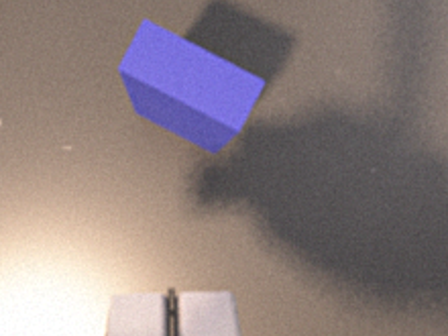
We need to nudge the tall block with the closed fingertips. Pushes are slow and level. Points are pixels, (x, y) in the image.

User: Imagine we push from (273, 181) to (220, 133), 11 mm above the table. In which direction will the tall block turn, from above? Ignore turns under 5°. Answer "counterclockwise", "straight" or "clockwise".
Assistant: straight
